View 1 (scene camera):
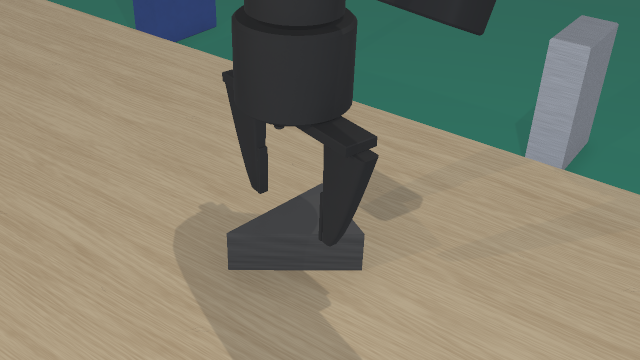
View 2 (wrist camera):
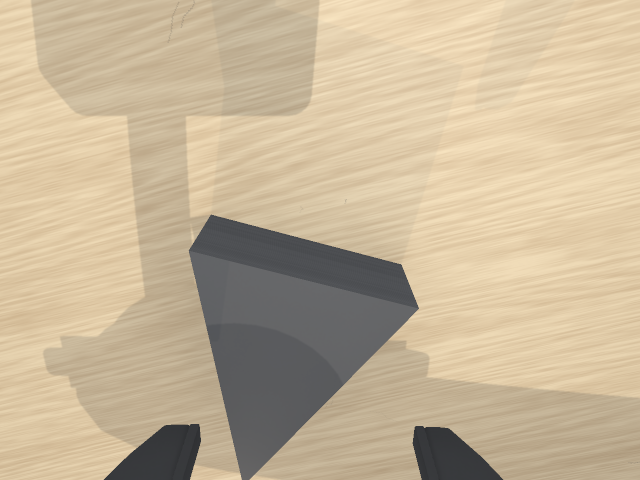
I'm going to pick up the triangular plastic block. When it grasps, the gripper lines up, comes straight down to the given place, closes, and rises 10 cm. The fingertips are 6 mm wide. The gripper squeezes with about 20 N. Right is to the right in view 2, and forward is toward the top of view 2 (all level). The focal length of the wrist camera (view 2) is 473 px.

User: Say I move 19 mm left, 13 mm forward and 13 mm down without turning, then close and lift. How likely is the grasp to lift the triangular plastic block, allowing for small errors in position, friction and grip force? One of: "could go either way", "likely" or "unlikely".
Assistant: unlikely

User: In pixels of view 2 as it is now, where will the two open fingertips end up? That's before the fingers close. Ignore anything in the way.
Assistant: [138, 359] and [340, 362]

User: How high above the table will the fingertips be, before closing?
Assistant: 24 mm
